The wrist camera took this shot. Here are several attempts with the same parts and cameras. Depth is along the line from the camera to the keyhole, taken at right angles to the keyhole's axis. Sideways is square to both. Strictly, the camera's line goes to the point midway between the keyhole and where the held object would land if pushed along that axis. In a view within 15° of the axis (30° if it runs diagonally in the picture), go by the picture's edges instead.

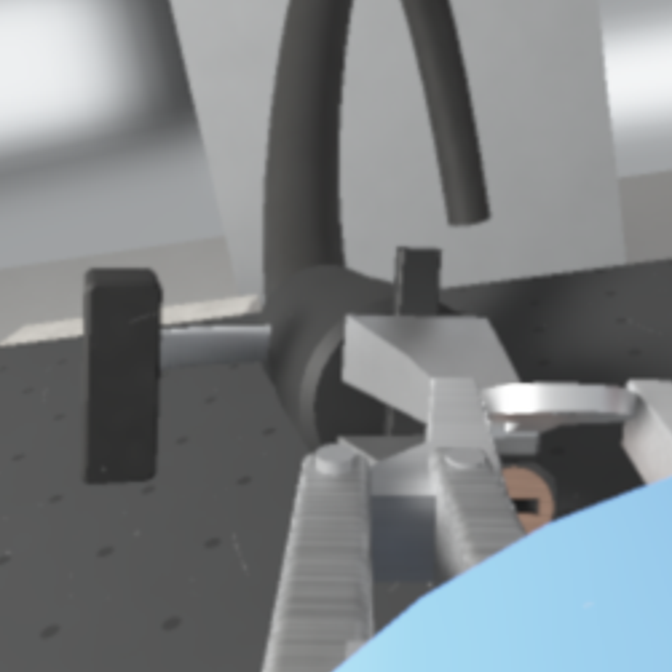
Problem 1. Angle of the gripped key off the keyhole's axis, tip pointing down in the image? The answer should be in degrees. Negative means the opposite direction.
+10
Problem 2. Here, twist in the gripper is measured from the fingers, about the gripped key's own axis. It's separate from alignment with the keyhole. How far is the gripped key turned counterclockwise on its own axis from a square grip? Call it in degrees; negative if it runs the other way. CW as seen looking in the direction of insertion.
0
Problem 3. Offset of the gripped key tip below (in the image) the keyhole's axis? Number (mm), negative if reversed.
-15.7
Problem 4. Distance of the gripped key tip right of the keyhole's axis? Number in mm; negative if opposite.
+0.6
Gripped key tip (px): [517, 425]
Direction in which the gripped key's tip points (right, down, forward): [0.03, 0.26, 0.96]

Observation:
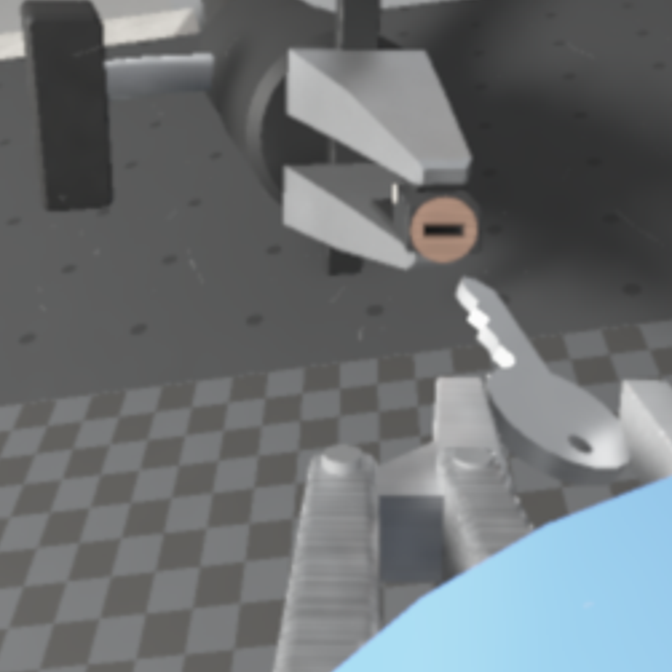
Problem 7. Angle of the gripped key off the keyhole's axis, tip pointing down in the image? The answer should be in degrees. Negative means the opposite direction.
-16
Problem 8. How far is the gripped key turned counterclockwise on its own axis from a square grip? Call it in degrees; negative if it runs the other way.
-21
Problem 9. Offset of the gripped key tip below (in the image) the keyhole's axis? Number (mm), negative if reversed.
+4.3
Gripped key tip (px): [466, 284]
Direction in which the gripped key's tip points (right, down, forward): [-0.23, -0.48, 0.84]

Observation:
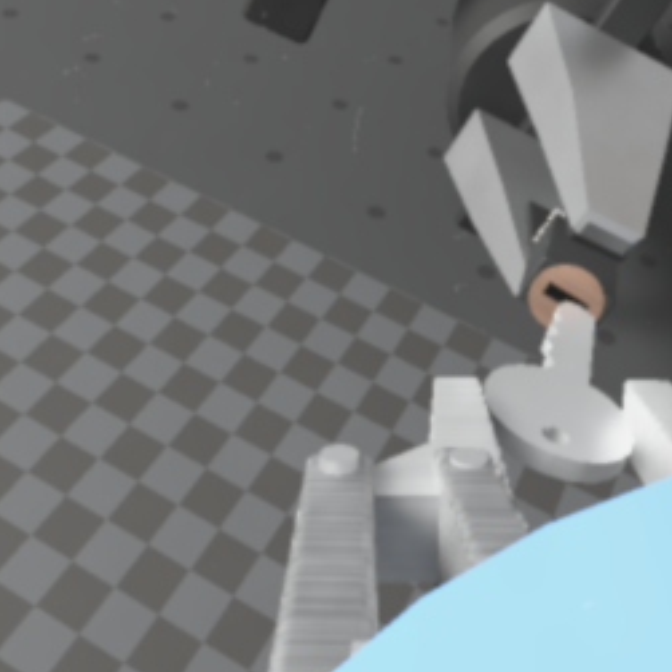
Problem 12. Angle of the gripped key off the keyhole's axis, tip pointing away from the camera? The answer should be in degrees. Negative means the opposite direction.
0
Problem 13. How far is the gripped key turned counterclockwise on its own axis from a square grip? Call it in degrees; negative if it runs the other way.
-14
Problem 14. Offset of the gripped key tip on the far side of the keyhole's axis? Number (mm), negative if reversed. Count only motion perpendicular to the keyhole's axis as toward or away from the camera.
-1.2
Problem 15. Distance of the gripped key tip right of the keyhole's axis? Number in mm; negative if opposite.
+1.2
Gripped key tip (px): [570, 309]
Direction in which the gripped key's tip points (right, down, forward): [0.27, -0.35, 0.90]

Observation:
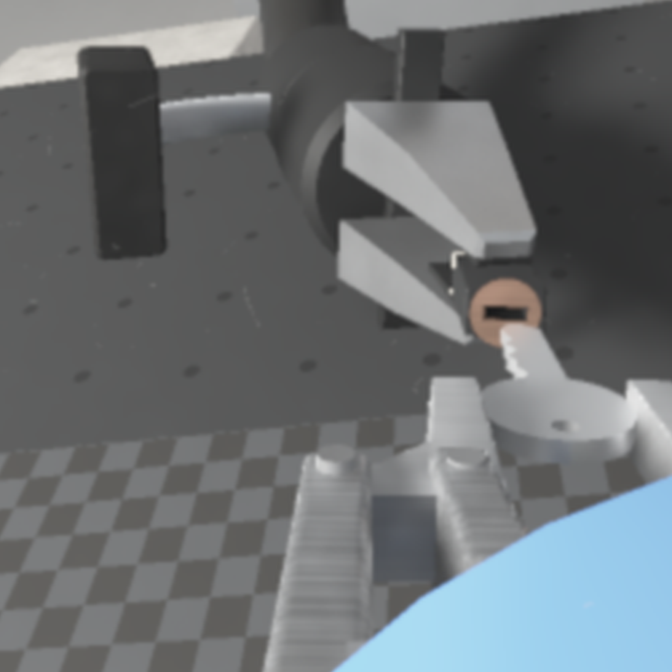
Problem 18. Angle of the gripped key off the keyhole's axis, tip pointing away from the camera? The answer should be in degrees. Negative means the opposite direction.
0
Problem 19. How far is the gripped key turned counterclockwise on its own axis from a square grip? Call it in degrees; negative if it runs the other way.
0
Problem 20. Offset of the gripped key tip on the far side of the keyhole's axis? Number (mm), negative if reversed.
0.0
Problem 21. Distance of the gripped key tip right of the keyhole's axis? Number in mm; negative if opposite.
0.0
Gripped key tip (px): [513, 330]
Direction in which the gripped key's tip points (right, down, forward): [0.01, -0.24, 0.97]

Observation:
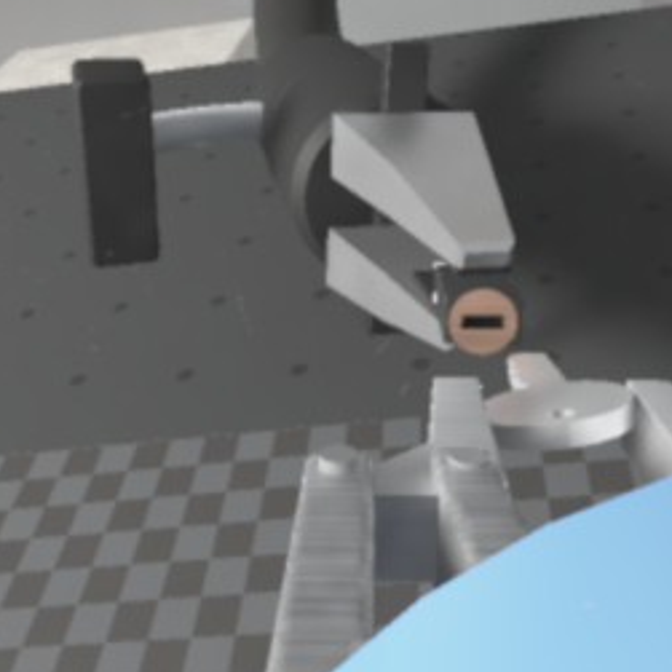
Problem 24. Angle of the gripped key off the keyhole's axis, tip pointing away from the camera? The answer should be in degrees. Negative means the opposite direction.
+9
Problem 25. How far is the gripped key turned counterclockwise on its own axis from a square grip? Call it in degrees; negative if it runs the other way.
+11
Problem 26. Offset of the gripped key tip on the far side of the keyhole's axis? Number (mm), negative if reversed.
+4.3
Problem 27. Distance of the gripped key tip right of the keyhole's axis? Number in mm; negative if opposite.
+4.1
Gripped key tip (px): [520, 360]
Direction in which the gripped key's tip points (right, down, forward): [0.05, -0.08, 1.00]

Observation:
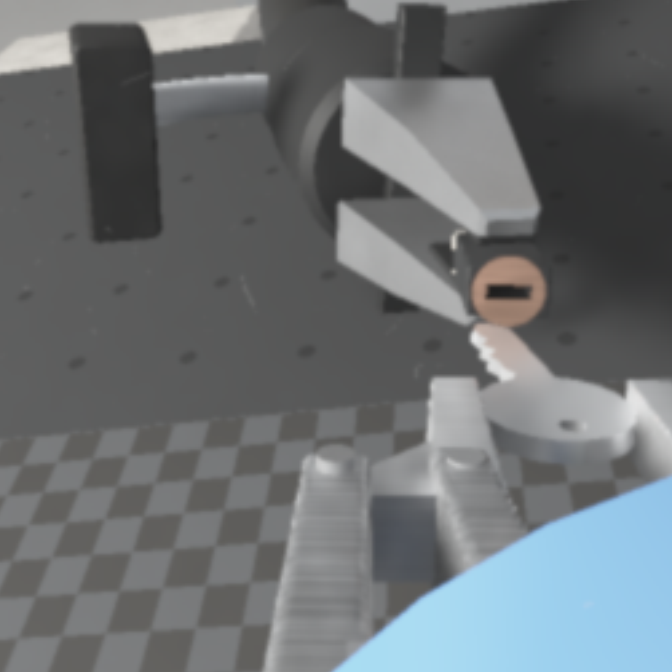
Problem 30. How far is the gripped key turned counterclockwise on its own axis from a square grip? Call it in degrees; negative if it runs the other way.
0
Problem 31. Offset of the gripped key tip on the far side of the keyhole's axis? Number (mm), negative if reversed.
+2.8
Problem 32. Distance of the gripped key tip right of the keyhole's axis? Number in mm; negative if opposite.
-7.8
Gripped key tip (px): [482, 330]
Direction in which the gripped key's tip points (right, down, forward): [-0.14, -0.24, 0.96]

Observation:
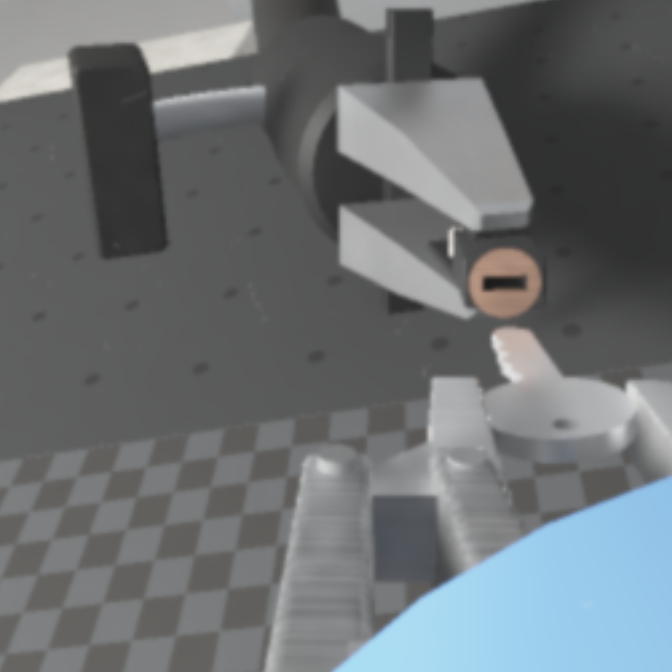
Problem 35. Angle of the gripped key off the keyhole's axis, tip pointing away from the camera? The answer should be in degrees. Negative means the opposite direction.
0
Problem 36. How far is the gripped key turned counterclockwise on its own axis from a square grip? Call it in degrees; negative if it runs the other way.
+6
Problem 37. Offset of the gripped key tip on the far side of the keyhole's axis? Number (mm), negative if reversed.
+5.9
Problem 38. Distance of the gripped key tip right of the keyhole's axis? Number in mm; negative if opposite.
-4.6
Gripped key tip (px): [504, 334]
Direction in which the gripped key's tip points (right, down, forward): [-0.04, -0.21, 0.98]

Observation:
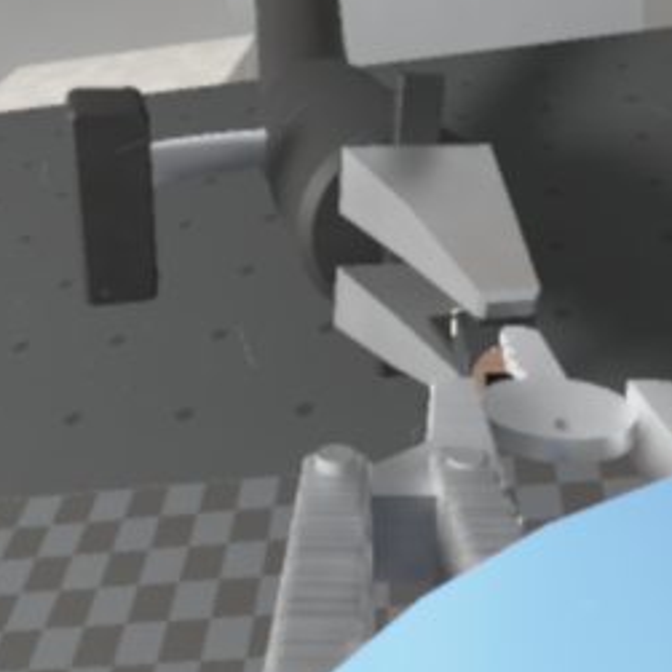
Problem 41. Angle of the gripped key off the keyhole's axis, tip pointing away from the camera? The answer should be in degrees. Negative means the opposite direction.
0
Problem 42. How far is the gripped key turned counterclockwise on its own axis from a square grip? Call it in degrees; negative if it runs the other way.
0
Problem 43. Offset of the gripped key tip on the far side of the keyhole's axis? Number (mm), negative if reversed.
-8.9
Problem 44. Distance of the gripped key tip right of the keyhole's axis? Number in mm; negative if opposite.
+4.6
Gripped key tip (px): [512, 332]
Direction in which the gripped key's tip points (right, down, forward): [0.01, -0.22, 0.97]
